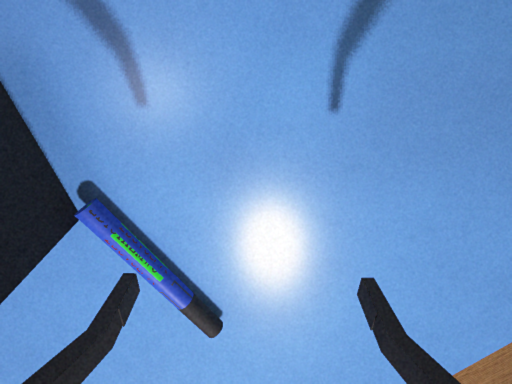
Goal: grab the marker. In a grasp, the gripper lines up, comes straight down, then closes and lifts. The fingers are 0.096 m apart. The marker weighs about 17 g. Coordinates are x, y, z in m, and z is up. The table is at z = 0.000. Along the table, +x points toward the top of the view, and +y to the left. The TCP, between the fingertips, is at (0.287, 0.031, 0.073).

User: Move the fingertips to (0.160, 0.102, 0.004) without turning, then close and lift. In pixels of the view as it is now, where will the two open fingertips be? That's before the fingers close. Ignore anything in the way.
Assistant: (112, 328) and (225, 330)

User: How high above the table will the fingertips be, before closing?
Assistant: 0.004 m

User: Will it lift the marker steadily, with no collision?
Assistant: No.
